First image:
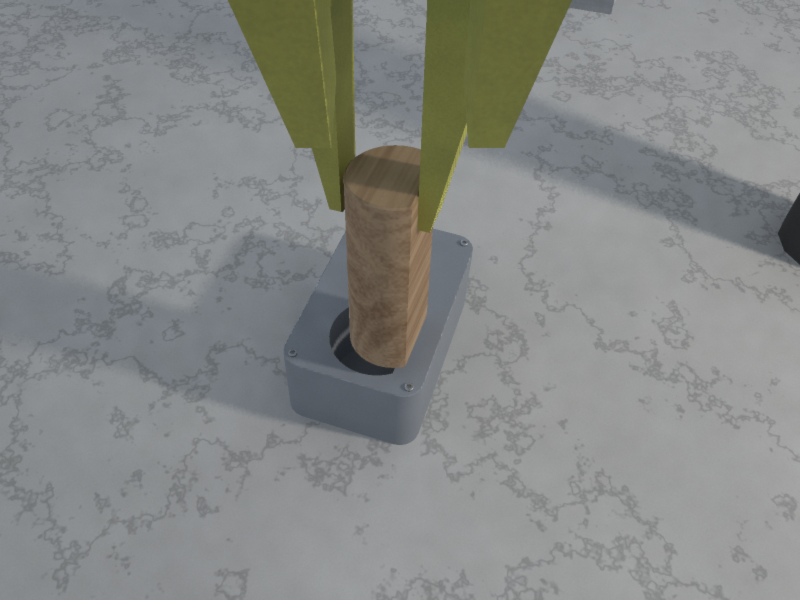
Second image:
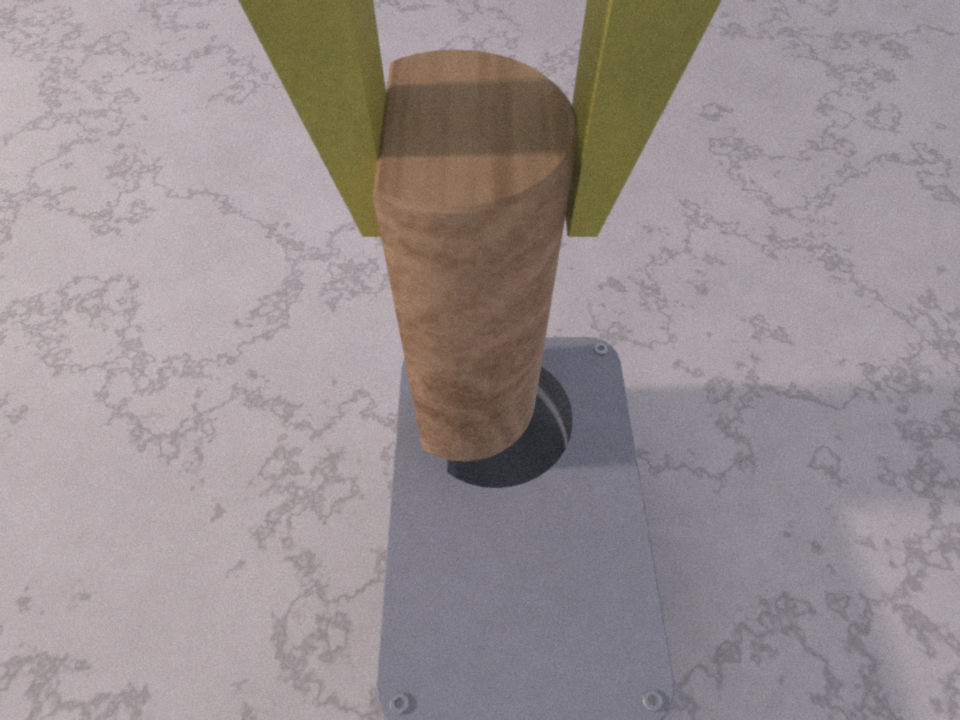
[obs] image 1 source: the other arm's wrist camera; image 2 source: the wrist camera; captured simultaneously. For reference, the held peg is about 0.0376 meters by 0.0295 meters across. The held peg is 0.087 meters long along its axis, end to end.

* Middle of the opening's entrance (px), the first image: (376, 336)
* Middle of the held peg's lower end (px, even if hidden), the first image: (392, 335)
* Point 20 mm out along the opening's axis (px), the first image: (377, 308)
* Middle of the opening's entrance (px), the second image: (495, 416)
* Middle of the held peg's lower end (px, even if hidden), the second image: (465, 397)
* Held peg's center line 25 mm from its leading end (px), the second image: (462, 346)
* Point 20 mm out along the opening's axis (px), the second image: (494, 376)
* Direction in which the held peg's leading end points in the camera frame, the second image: [0.00, 0.53, 0.85]
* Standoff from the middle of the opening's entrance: 7.1 mm
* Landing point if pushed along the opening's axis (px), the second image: (466, 410)
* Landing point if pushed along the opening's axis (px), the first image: (392, 344)

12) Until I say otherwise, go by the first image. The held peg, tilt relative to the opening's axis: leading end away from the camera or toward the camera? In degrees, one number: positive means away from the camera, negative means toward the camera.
-3

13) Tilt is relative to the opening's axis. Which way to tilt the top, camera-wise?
Toward the camera.

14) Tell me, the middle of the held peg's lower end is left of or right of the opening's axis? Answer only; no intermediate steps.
Right

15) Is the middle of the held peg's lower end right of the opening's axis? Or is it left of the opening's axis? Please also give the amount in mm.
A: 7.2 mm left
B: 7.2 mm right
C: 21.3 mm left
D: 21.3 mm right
B

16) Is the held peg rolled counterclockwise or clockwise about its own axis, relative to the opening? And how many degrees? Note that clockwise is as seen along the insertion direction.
0°

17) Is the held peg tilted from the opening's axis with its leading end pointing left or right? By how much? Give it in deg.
Right, 1°

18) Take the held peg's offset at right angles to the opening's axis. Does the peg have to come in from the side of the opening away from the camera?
No

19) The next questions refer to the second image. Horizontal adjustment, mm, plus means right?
8.1 mm

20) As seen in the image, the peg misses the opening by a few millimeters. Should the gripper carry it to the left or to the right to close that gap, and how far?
To the right, 8.1 mm
